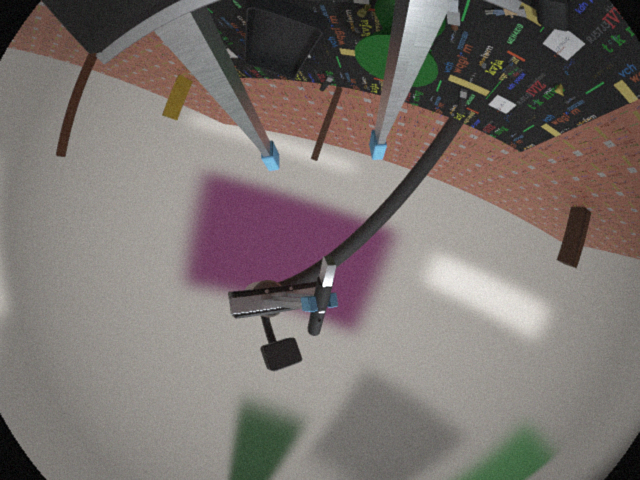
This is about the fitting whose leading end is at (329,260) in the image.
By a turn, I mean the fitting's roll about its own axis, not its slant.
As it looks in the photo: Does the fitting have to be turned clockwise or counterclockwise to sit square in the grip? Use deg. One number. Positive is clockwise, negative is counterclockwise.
-13
